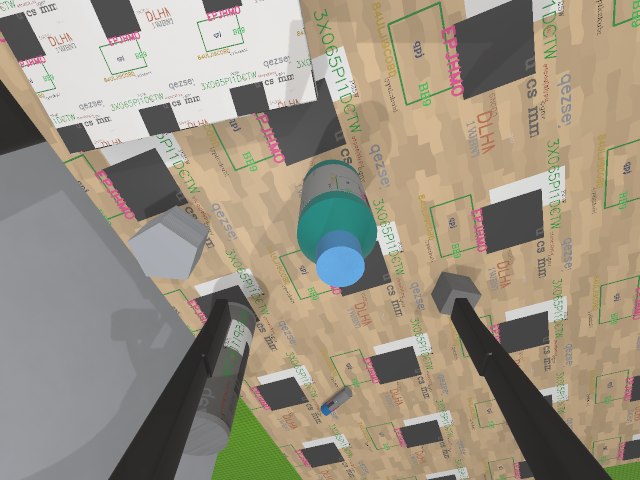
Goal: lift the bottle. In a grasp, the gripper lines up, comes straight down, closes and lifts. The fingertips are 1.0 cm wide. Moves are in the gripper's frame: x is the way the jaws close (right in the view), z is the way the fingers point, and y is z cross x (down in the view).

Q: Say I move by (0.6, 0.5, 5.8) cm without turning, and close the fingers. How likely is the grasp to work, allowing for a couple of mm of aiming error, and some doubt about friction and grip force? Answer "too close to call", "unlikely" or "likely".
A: likely
